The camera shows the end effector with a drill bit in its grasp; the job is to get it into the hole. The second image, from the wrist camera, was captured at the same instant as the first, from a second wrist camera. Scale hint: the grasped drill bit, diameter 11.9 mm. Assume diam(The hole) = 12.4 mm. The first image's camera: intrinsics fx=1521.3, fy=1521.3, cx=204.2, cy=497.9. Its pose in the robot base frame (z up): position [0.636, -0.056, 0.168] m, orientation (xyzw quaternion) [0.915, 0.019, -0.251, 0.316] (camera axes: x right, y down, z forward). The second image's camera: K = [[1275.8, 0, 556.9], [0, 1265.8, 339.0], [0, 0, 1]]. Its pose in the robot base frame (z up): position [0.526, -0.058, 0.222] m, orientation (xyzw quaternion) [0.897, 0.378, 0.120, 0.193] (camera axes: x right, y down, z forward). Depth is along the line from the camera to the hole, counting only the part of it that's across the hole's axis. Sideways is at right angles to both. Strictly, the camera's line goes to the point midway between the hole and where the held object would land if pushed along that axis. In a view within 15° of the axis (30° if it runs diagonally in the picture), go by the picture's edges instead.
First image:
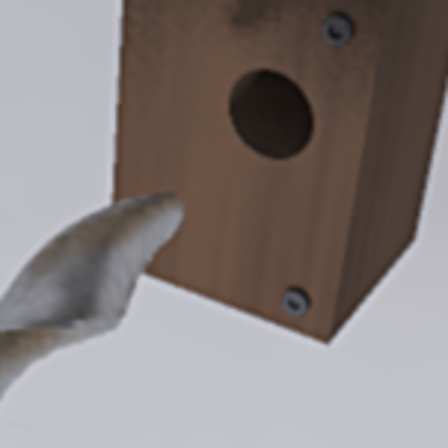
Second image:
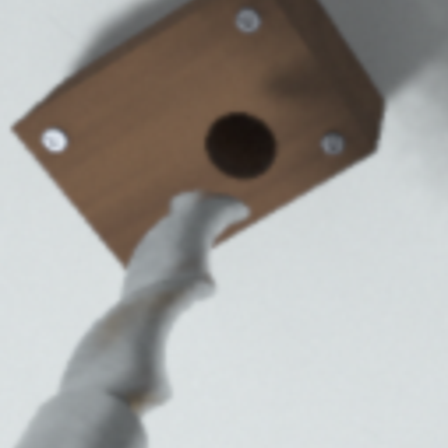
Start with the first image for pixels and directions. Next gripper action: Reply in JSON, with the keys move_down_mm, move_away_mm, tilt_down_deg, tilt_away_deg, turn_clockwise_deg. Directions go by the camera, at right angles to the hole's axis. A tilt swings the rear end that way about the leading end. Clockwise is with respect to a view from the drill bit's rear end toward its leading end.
{"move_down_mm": 0.0, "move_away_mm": 0.1, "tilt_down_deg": 0, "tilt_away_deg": 0, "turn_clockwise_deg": 0}
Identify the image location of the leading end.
(150, 223)
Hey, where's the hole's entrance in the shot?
(270, 114)
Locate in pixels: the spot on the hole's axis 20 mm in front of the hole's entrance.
(196, 181)
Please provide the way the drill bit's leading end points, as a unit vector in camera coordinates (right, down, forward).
[0.47, -0.57, 0.67]
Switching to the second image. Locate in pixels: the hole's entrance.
(241, 146)
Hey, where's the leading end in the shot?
(209, 207)
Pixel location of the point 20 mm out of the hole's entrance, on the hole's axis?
(221, 183)
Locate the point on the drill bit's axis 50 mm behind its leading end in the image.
(133, 354)
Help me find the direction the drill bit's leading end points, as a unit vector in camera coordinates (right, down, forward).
[-0.07, -0.44, 0.90]
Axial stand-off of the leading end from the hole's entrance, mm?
31 mm
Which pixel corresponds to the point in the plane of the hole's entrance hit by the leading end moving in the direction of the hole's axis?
(241, 146)
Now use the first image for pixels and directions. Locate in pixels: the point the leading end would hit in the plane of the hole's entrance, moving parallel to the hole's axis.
(271, 114)
